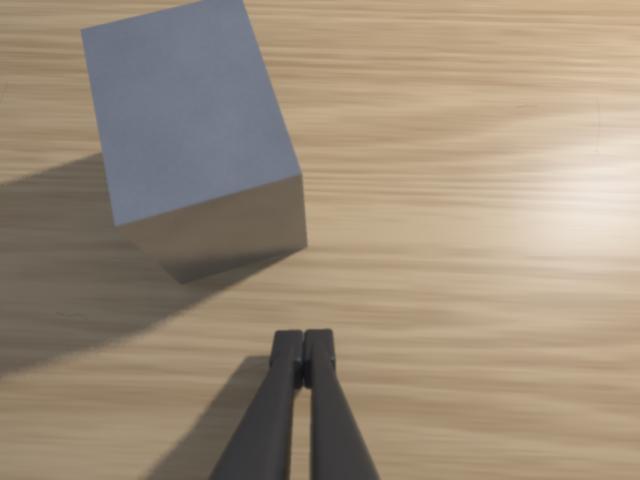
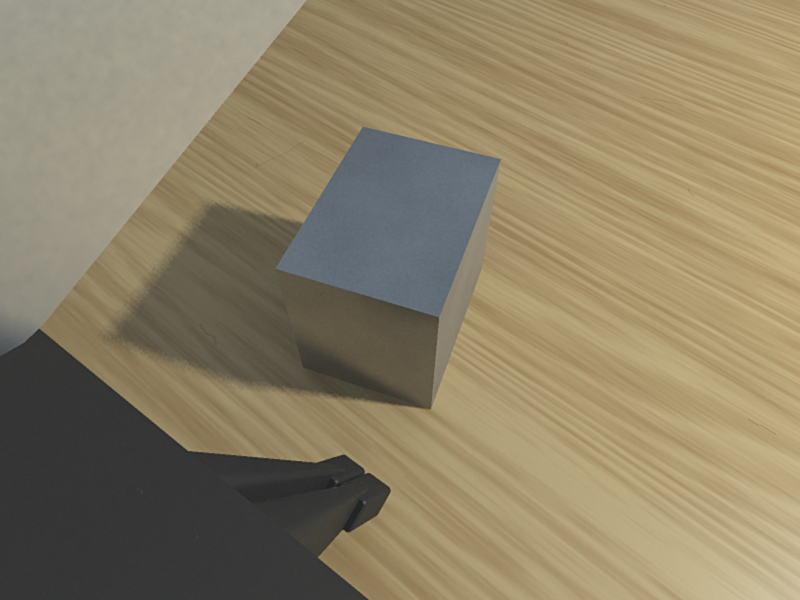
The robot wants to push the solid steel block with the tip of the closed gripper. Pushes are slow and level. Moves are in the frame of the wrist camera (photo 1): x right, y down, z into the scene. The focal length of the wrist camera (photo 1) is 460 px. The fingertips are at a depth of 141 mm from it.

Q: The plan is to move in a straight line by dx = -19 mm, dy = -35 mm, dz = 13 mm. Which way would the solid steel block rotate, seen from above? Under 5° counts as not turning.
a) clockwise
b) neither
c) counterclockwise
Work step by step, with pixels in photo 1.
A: The push goes from (304, 343) to (247, 230).
In photo 1, it goes mostly up.
The center of mass is at (207, 151). Projected to the push's height, it's at (220, 179).
The push's line passes through the center of mass.
Pushing up, through the center of mass, slides it with almost no turn.
Answer: b
